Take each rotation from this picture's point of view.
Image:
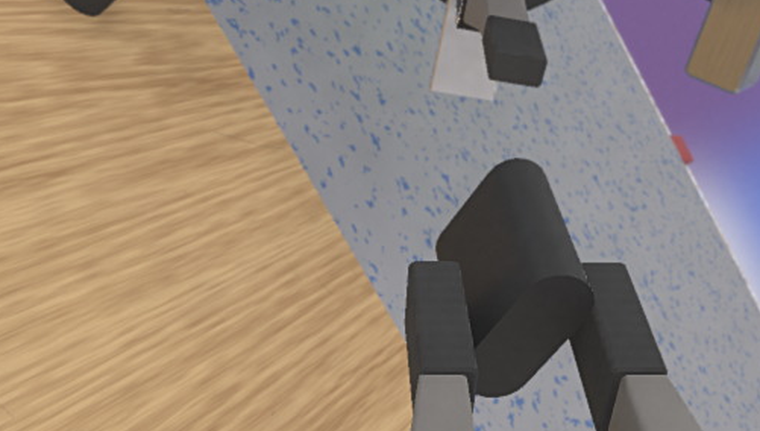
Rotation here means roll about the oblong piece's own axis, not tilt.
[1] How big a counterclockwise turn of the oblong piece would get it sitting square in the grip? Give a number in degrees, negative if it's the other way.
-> 30
